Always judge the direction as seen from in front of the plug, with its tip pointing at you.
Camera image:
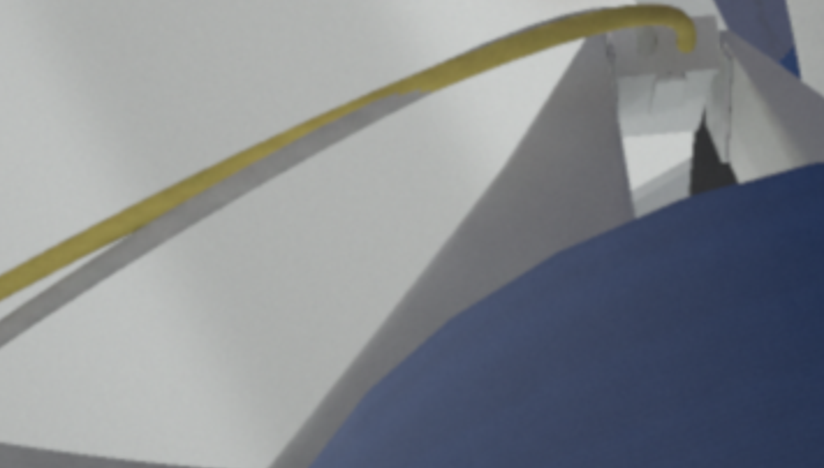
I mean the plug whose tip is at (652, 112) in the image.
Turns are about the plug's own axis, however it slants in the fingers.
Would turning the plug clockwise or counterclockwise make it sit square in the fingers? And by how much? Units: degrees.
counterclockwise, 5°
